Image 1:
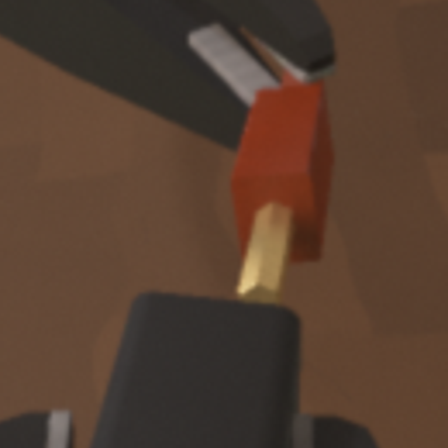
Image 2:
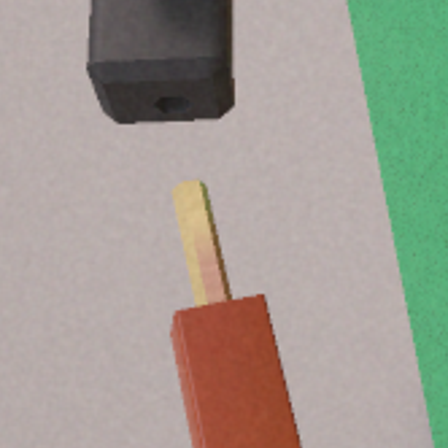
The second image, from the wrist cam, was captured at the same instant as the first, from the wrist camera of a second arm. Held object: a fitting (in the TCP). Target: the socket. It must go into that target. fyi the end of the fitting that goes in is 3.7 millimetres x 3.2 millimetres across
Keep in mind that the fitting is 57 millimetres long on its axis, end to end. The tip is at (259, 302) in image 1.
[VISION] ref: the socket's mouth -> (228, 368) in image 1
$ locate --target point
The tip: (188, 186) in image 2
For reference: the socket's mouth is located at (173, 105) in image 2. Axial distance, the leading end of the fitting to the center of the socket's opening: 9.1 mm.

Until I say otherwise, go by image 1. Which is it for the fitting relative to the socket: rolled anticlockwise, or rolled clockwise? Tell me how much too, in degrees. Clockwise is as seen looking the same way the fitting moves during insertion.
10° clockwise

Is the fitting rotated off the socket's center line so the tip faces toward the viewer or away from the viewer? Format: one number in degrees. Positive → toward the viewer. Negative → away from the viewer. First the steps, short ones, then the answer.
Tip at (259, 302)
30 mm back along its center line: (290, 146)
If it were straight, that would be at (295, 94)
The difference has a component of 48.6 px away from the viewer
At about 8.09 px/mm, that's 48.6 / 8.09 = 6.0 mm
Its back end leans asin(6.0 / 30) = 12° that way, so its tip points toward the viewer
Answer: 12

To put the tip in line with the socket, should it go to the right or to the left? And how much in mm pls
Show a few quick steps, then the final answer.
Tip at (259, 302), socket at (228, 368)
Gap along the axis ≈ 9.1 mm
Pushed straight in, it lands at (244, 385)
Its miss has a component of 18.8 px to the right
Scale that way ≈ 13.12 px/mm
Offset = 18.8 / 13.12 = 1.4 mm
Answer: 1.4 mm left

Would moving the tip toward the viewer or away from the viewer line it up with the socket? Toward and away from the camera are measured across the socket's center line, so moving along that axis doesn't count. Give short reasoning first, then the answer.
Image 1: tip at (259, 302), socket at (228, 368)
Image 2: tip at (188, 186), socket at (173, 105)
Let g be the gap along the axis, d the offset away from image 1's camera, and s the offset to the right in image 1
s ≈ 1.4 mm
In image 1 it looks 5.5 mm out along the axis: 0.71 g - 0.7 d + 0.01 s = 5.5
In image 2 it looks 1.7 mm across the axis (right is positive): 0.97 d + 0.25 s = 1.7
Solving: g = 9.1 mm, d = 1.4 mm
Answer: Toward
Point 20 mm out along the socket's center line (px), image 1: (260, 201)
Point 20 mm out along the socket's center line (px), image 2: (171, 284)
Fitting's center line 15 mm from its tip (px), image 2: (218, 322)
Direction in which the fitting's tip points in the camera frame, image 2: [-0.27, -0.85, 0.45]
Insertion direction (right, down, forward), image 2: [-0.07, -0.88, 0.47]
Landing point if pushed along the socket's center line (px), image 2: (189, 109)
